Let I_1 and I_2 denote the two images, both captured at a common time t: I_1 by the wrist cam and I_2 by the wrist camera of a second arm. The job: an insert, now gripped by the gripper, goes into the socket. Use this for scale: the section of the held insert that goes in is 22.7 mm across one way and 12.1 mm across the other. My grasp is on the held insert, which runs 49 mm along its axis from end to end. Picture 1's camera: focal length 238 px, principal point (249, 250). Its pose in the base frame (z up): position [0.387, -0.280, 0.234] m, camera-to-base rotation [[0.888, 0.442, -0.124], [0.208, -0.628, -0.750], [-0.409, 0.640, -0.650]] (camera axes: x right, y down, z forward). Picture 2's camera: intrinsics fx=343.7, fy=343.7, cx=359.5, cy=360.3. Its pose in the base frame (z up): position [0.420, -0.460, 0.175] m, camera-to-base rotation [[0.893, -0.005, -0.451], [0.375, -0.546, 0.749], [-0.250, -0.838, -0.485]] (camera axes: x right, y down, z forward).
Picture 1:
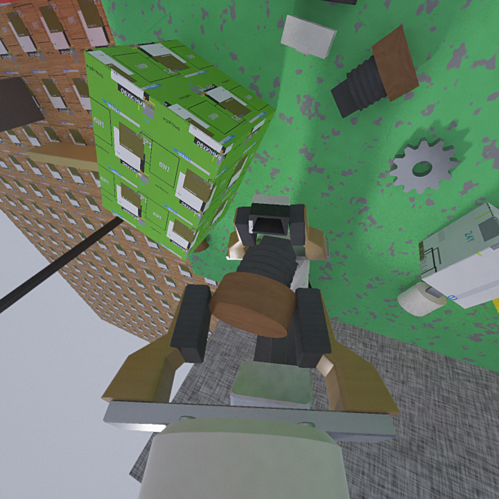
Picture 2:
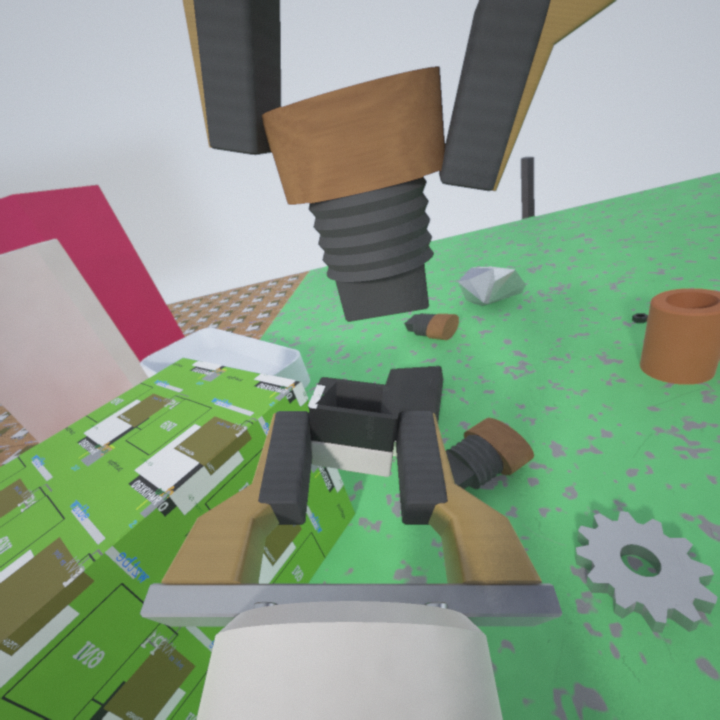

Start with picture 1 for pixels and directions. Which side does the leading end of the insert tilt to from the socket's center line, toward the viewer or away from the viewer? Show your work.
Leading end at (277, 244)
30 mm back along its center line: (259, 286)
If it were straight, that would be at (274, 287)
The difference has a component of 1.6 px away from the viewer
At about 1.25 px/mm, that's 1.6 / 1.25 = 1.3 mm
Its tail end leans asin(1.3 / 30) = 2° that way, so its leading end points toward the viewer
Final answer: toward

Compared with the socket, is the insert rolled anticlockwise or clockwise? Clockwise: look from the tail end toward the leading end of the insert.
anticlockwise

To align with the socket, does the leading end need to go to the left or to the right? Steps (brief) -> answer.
Leading end at (277, 244), socket at (268, 225)
Gap along the axis ≈ 26.9 mm
Pushed straight in, it lands at (279, 216)
Its miss has a component of 9.8 px to the right
Scale that way ≈ 1.53 px/mm
Offset = 9.8 / 1.53 = 6.4 mm
Final answer: left

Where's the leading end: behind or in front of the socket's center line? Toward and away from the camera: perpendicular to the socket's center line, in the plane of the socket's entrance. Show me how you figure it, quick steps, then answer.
Picture 1: leading end at (277, 244), socket at (268, 225)
Picture 2: leading end at (386, 306), socket at (356, 396)
Let g be the gap along the axis, d the offset away from picture 1's camera, and s the offset to the right in picture 1
s ≈ 6.4 mm
In picture 1 it looks 10.2 mm out along the axis: 0.63 g + 0.78 d - 0.02 s = 10.2
In picture 2 it looks 25.6 mm out along the axis: 0.78 g - 0.62 d - 0.09 s = 25.6
Solving: g = 26.8 mm, d = -8.4 mm
Final answer: in front

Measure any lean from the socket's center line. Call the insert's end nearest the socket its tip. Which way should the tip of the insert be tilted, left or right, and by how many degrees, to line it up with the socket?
Left, 14 degrees
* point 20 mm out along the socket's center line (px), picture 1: (266, 246)
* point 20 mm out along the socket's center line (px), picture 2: (358, 339)
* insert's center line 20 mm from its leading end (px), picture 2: (373, 235)
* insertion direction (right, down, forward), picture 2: [-0.04, 0.84, 0.55]
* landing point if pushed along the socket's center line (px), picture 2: (380, 383)

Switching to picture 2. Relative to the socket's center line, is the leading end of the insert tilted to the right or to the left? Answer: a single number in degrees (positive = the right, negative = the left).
14

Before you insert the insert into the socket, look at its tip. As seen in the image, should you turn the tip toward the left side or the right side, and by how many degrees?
The left side, 14 degrees
